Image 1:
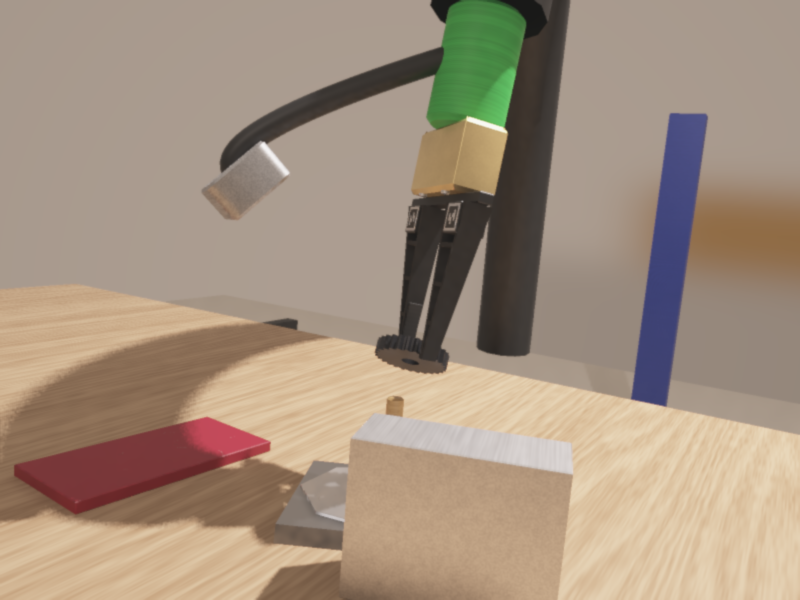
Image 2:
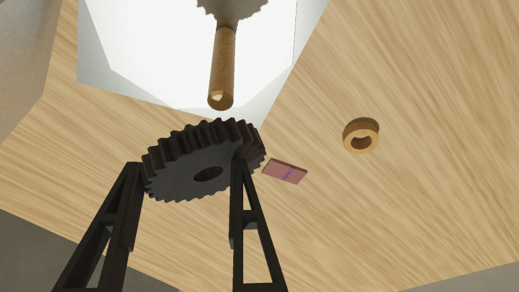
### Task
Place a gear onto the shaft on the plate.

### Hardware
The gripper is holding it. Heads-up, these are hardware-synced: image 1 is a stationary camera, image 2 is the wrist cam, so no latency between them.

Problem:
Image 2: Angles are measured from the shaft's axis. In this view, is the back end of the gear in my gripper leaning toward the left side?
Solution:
No
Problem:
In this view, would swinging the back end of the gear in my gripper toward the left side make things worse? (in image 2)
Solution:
No
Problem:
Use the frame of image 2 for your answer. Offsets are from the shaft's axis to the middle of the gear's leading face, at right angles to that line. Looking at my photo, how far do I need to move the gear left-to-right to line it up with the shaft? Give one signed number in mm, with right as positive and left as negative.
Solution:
+5 mm
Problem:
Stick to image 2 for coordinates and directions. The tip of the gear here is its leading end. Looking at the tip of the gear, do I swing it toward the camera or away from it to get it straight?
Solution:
Away
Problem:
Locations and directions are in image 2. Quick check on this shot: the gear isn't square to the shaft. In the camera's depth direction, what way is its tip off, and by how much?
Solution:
Toward the camera, 13.7°
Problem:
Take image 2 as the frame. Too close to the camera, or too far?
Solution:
Too far.
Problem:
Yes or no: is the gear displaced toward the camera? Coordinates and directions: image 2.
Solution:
No
